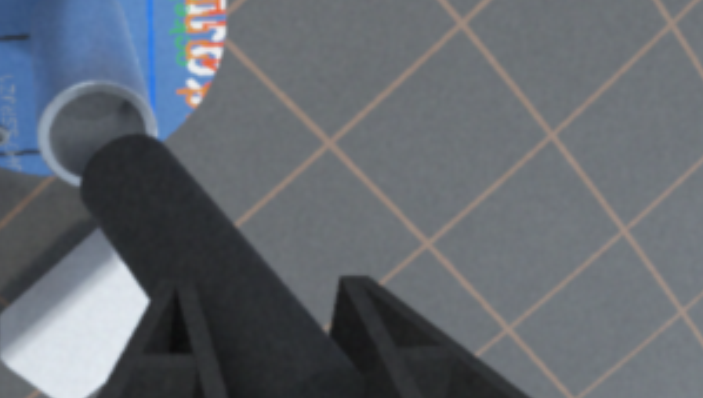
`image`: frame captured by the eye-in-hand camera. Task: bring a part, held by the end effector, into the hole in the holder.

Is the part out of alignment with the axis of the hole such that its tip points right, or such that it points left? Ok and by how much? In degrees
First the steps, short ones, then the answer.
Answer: Tip at [127, 178]
50 mm back along its center line: [279, 377]
If it were straight, that would be at [169, 382]
The difference has a component of 111.8 px right
At about 8.16 px/mm, that's 111.8 / 8.16 = 13.7 mm
Its rear end leans asin(13.7 / 50) = 16° that way, so its tip points left
So: Left, 16°
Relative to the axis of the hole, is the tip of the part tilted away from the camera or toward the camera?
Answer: Toward
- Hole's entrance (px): [97, 136]
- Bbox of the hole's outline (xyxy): [48, 92, 146, 179]
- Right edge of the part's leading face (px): [173, 161]
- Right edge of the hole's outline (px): [145, 127]
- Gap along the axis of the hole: 15.4 mm
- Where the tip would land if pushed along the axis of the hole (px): [118, 134]
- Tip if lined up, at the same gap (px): [105, 181]
